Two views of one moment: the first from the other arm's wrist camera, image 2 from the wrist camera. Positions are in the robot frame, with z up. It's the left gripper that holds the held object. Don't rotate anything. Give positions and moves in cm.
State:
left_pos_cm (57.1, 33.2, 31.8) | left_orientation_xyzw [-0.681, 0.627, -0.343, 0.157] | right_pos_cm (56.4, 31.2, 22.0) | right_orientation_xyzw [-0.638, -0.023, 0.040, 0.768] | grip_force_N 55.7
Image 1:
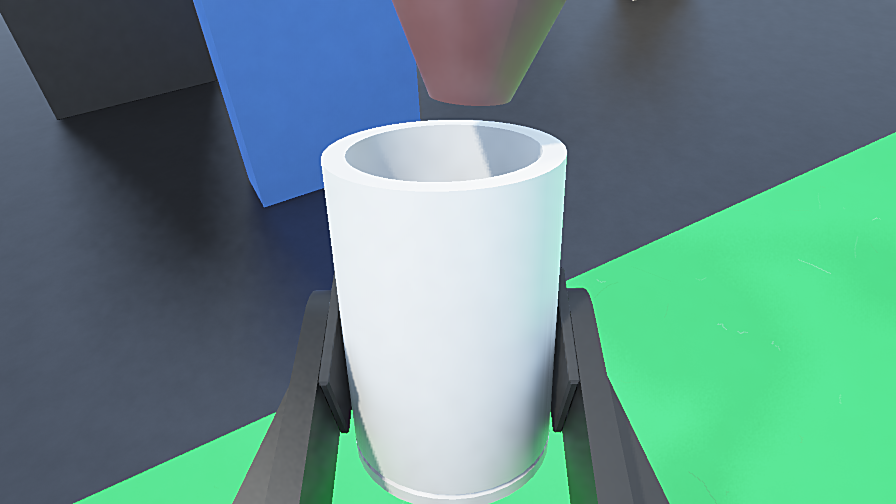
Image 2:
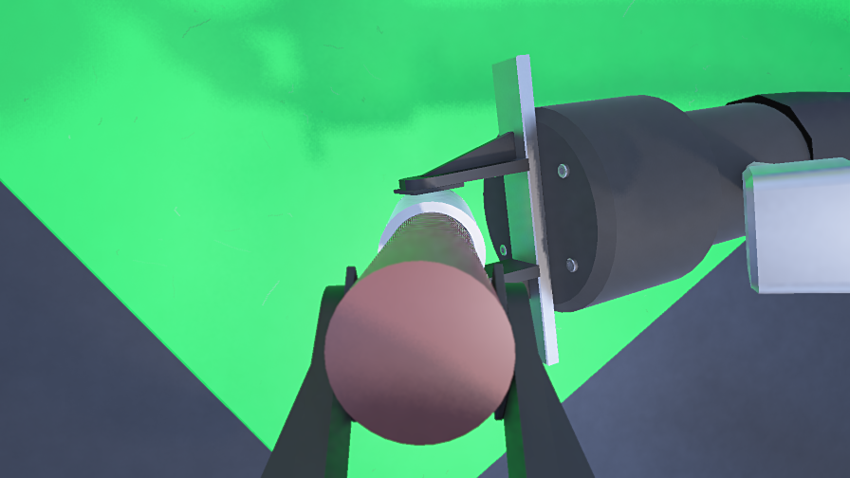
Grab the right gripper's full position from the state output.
(56.4, 31.2, 22.0)
